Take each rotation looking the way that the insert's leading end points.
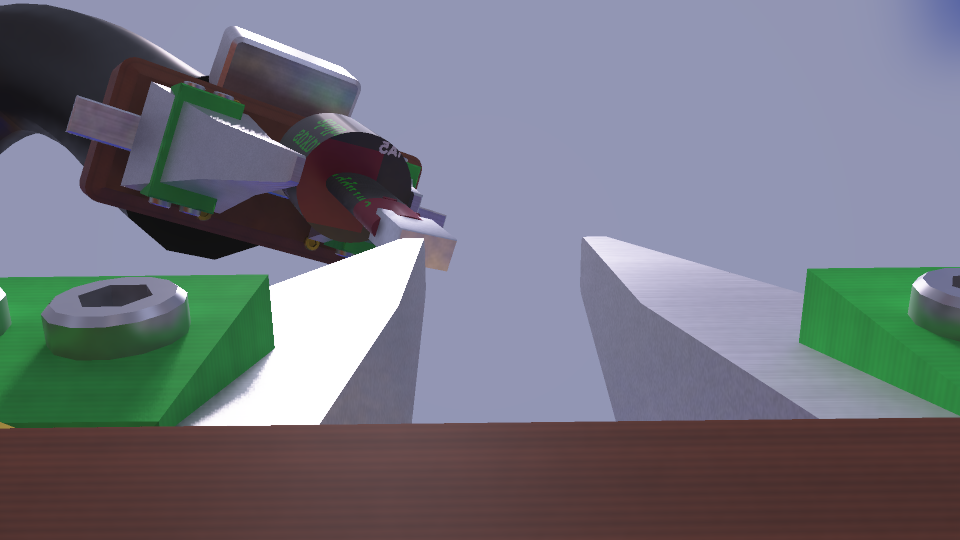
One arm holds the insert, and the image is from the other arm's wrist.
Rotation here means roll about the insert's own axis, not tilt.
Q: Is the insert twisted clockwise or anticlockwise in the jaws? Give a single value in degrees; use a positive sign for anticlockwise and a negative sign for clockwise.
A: -5

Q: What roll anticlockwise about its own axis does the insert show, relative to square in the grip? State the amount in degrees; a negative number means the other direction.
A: -5
